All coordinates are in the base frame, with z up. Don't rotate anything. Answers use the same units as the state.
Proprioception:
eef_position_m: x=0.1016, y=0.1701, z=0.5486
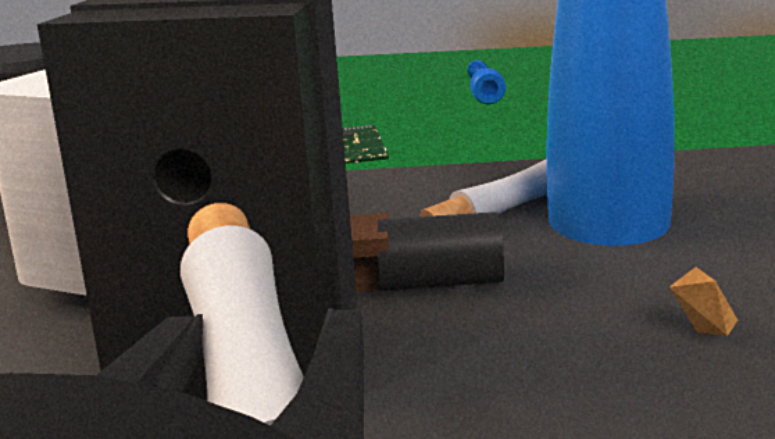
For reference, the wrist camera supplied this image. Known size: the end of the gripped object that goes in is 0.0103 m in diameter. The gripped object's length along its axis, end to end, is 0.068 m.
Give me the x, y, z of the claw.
x=0.1016, y=0.1701, z=0.5486
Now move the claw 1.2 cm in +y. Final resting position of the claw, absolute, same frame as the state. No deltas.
x=0.1016, y=0.1821, z=0.5486
